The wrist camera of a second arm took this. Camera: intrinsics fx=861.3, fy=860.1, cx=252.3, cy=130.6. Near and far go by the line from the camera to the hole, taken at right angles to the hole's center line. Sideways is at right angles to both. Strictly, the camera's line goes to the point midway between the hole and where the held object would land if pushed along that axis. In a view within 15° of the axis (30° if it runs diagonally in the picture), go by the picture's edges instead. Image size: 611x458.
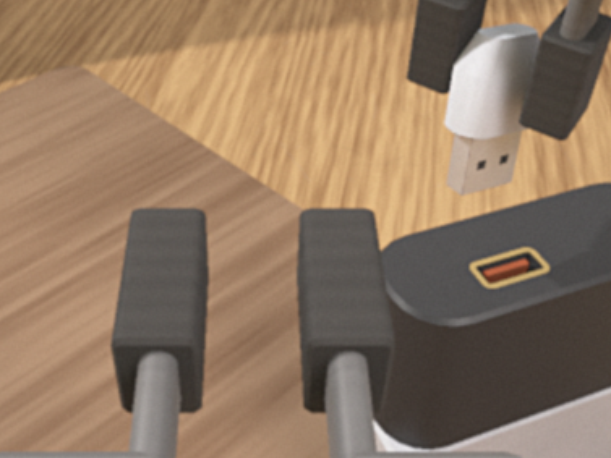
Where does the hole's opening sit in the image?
[509, 267]
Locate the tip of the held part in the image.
[478, 184]
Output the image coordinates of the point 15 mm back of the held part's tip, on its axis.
[493, 109]
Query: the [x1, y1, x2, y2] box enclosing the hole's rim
[474, 250, 545, 285]
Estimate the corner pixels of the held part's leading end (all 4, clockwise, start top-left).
[445, 185], [495, 172], [512, 183], [461, 196]
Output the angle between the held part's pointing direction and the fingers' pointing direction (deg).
14
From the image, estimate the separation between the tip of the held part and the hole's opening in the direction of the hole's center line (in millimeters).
20.0
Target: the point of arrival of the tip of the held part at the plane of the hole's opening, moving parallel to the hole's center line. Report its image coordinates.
[463, 263]
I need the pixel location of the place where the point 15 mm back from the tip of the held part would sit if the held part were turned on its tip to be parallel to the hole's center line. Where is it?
[492, 116]
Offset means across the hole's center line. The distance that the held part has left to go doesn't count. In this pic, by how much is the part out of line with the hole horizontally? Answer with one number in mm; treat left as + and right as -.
+8.6 mm
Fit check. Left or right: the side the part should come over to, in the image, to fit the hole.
Right
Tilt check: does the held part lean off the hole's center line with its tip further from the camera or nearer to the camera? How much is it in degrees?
9° nearer
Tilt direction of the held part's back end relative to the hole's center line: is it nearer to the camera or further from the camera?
further
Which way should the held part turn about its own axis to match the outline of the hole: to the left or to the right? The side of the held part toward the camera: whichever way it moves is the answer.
left
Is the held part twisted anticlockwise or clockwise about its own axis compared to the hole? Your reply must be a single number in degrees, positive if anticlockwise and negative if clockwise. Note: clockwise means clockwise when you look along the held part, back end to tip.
7
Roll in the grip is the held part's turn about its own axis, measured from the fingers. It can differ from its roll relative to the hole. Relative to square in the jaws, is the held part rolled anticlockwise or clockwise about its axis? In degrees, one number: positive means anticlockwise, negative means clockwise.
-27
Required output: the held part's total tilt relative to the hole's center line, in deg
9
